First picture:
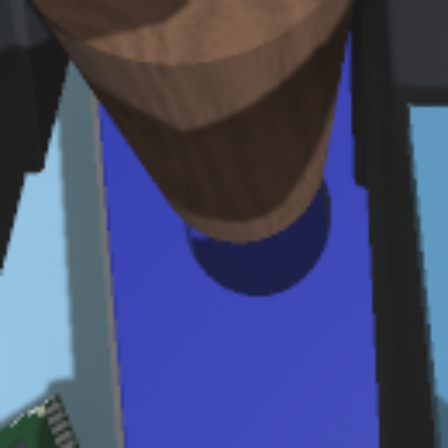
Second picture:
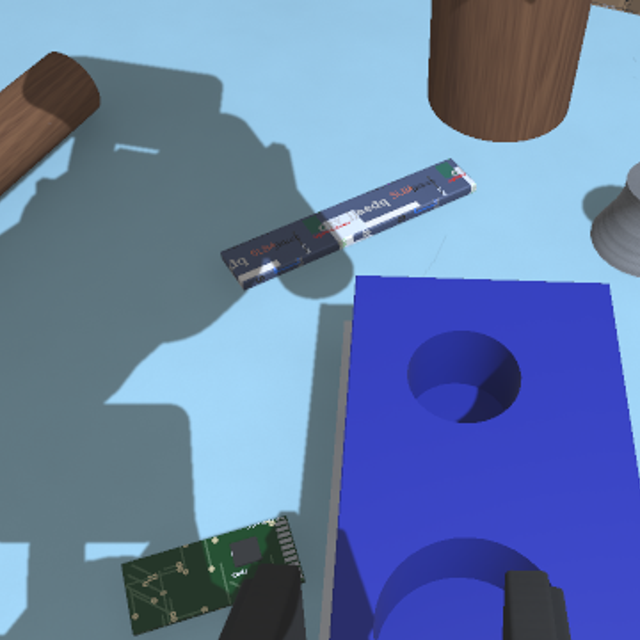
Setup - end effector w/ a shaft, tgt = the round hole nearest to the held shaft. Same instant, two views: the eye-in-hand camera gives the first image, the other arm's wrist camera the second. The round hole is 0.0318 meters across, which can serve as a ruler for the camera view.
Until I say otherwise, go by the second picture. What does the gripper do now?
It's lined up and straight, so slide it straight in.
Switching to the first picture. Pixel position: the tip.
(239, 143)
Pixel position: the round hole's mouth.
(257, 210)
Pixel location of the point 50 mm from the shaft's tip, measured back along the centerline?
(223, 67)
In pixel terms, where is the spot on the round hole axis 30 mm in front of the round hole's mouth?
(253, 191)
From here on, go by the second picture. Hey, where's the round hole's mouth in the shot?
(464, 375)
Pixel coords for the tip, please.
(498, 96)
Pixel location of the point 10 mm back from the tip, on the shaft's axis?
(505, 44)
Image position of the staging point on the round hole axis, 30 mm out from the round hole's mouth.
(474, 303)
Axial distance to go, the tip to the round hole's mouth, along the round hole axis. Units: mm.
87.8 mm
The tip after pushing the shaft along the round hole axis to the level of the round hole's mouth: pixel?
(461, 376)
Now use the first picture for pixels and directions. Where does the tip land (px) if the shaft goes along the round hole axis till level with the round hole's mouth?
(253, 214)
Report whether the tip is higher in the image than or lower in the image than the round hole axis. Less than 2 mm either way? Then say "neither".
neither
